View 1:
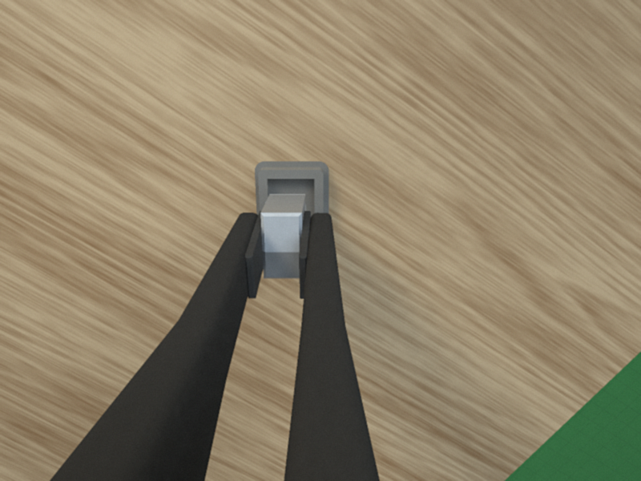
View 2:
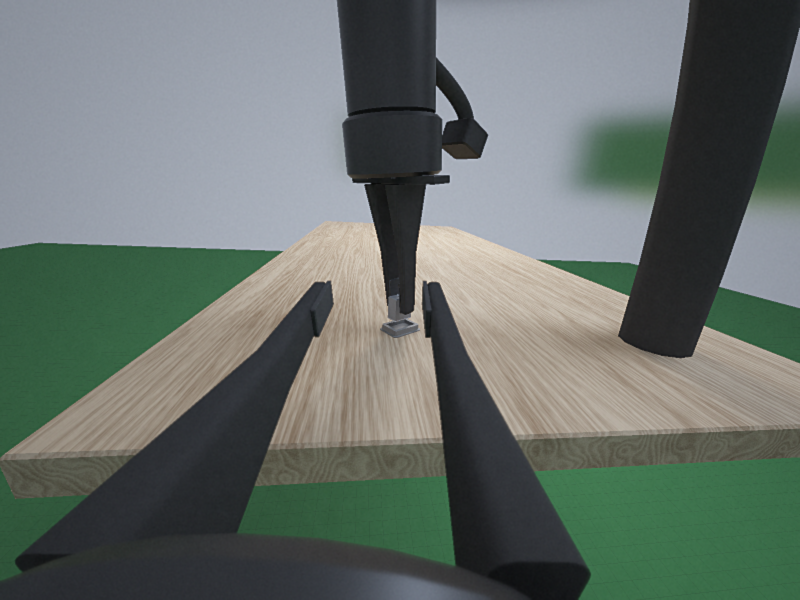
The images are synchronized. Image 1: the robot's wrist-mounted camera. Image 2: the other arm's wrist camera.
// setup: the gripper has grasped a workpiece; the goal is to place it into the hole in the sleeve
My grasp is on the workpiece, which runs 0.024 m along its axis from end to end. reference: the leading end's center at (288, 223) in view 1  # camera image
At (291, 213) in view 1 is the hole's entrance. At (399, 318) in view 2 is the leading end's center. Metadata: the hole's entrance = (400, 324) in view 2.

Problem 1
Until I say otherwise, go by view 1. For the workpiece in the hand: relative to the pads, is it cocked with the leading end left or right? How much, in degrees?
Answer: 0 deg
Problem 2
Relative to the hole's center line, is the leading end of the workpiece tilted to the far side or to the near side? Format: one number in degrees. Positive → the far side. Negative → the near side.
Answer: 0
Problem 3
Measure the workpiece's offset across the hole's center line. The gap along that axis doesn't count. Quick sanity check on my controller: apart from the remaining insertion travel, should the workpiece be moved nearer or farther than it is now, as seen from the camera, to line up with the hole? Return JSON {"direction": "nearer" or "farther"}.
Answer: {"direction": "nearer"}
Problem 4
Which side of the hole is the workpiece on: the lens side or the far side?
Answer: the far side
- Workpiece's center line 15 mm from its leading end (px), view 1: (284, 237)
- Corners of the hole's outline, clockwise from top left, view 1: (267, 178), (314, 178), (314, 247), (269, 247)
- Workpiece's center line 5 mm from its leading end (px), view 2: (399, 313)
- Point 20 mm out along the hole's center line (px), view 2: (401, 306)
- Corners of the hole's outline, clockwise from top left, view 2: (385, 324), (404, 318), (415, 324), (396, 329)
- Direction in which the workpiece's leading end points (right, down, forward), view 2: [-0.05, 0.94, 0.32]
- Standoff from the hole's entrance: 6.6 mm
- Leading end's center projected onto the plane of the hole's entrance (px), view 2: (398, 324)
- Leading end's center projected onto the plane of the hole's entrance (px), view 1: (289, 218)
